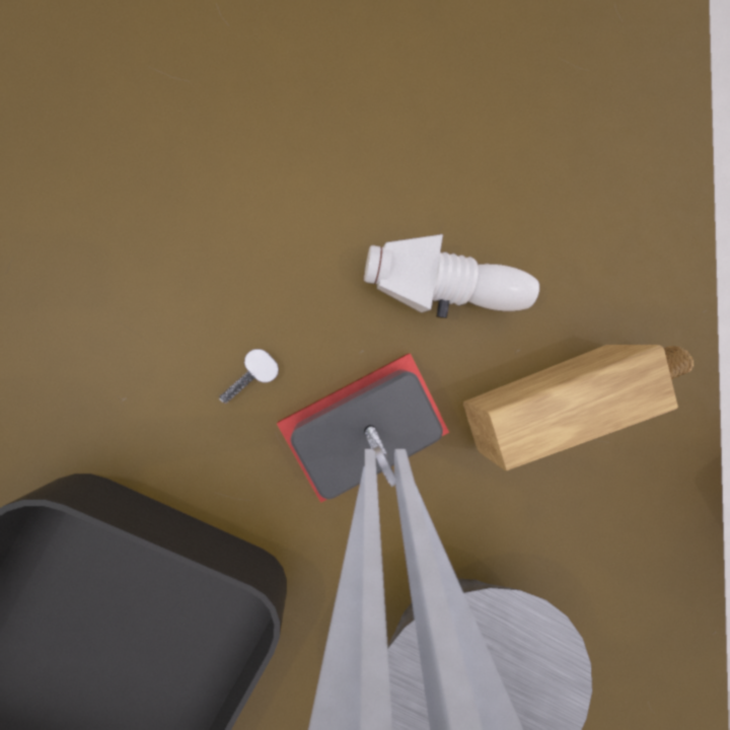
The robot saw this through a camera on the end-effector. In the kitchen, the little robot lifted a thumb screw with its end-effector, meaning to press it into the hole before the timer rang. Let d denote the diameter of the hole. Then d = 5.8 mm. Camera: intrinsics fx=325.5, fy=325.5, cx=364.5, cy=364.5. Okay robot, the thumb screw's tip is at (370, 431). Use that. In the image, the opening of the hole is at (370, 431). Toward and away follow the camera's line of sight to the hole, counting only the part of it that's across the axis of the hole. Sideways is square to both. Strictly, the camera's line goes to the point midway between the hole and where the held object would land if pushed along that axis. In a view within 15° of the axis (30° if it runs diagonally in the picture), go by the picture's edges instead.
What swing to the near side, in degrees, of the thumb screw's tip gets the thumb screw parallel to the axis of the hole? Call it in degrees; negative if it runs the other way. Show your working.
If it were straight, the thumb screw would be seen about 17° from end-on
It's seen about 34° from end-on
Its rear end leans 34 - 17 = 17° to the far side, so its tip points to the near side
So: -17
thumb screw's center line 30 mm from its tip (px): (388, 473)
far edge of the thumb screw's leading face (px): (372, 435)
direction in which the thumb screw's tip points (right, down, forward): [-0.21, -0.33, 0.92]
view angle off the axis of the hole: 17 deg
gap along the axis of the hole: 0.8 mm
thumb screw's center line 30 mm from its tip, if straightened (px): (381, 453)
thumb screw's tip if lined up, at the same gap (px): (370, 431)
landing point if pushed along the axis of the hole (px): (370, 431)
